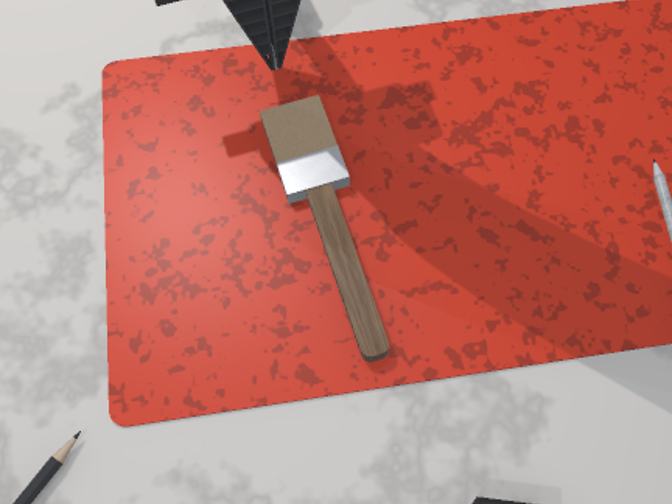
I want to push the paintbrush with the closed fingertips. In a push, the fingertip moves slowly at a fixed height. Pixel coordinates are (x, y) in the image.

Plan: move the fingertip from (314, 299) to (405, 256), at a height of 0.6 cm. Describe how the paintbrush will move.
It slides, and turns counterclockwise by about 30° (seen from above).

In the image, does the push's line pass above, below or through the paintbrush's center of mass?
Below it

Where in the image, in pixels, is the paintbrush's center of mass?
(322, 198)
